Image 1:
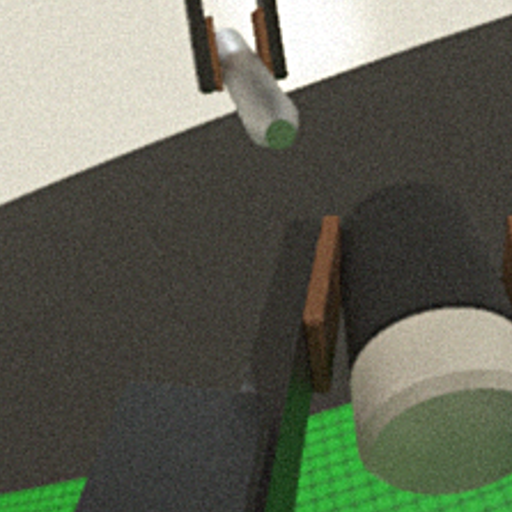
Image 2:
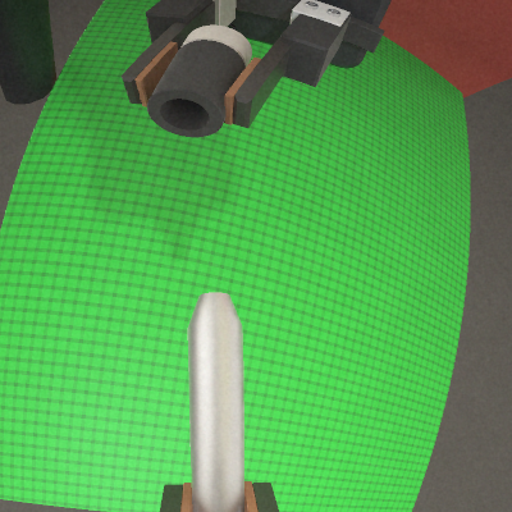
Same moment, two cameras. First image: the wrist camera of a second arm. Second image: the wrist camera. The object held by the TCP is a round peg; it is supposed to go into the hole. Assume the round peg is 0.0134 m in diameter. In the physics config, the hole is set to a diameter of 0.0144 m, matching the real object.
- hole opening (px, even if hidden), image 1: (407, 242)
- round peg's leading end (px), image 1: (280, 134)
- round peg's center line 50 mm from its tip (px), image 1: (243, 72)
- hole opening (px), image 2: (184, 115)
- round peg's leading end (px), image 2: (214, 296)
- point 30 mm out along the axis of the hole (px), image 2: (151, 191)
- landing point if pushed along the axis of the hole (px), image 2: (262, 137)
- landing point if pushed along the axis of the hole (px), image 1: (269, 275)
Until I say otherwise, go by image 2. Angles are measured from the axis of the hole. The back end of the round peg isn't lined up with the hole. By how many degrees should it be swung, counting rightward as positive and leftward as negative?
-16°
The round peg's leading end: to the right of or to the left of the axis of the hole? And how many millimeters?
right, 23.0 mm
